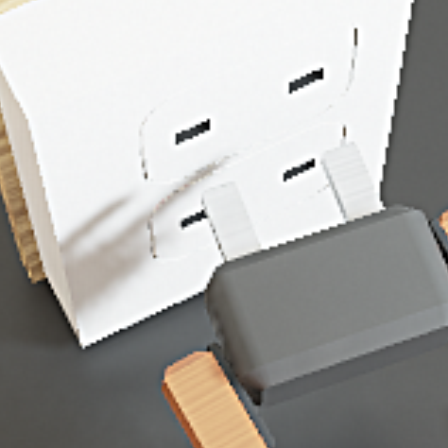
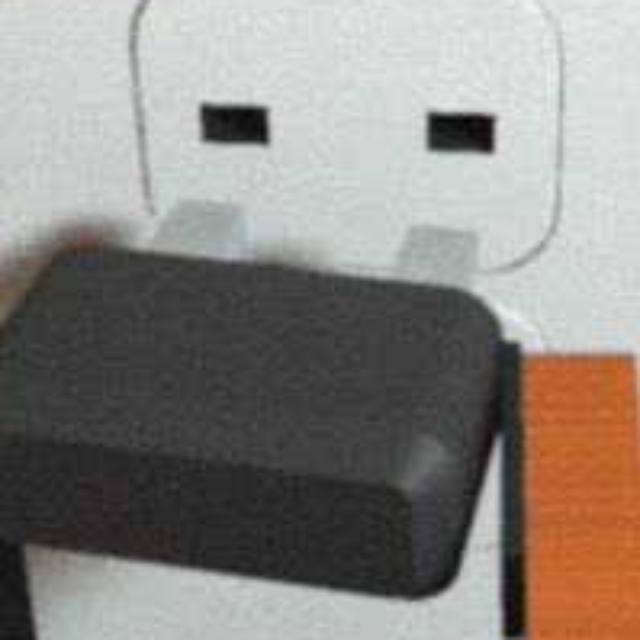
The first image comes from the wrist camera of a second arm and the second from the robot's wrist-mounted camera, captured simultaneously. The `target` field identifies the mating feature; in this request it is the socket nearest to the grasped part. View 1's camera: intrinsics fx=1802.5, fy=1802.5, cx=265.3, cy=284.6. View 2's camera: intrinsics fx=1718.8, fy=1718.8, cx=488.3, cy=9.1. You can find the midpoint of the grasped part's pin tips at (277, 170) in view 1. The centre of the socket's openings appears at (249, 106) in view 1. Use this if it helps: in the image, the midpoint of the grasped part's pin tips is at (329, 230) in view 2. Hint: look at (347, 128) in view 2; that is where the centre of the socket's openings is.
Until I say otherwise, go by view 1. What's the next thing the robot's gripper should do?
Tilt the grasped part's back end 7 degrees to the right, pivoting on its leading end. Move the grasped part 1.2 mm to the right and 4.1 mm nearer to the camera. Then guide it straight in.
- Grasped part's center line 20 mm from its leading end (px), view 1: (318, 271)
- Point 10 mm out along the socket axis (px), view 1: (276, 153)
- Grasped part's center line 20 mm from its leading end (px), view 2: (263, 362)
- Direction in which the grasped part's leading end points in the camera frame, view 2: [0.19, -0.43, 0.88]
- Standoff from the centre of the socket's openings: 11.2 mm
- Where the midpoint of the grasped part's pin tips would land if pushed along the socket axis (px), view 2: (346, 166)
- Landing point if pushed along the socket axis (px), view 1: (247, 118)
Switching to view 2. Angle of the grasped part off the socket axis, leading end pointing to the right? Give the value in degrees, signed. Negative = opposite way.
7
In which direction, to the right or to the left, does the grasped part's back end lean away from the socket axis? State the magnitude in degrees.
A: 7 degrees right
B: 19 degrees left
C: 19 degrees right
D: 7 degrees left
D
